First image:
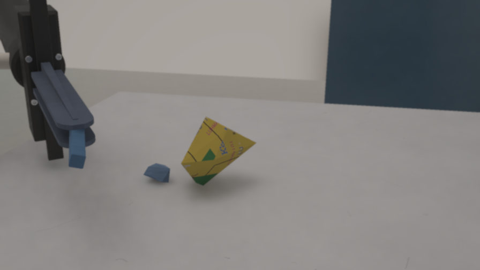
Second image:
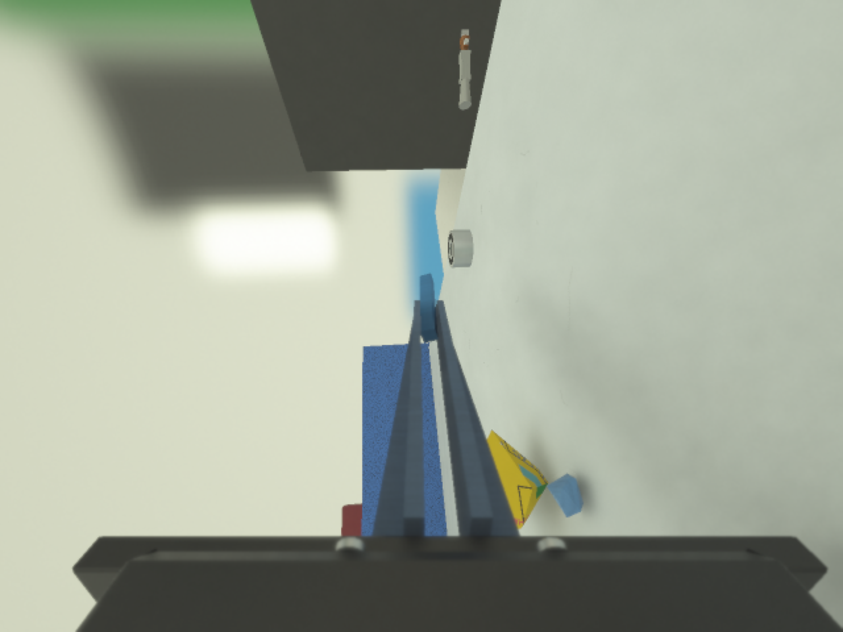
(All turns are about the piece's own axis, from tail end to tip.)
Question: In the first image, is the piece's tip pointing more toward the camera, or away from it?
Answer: Toward
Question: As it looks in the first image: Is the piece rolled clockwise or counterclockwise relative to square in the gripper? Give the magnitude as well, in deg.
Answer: Clockwise, 17°
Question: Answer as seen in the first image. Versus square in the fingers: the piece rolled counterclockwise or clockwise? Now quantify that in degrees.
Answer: Clockwise, 17°
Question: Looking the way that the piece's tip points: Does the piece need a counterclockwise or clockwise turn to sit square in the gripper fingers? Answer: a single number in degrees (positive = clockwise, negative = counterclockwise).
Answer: 17
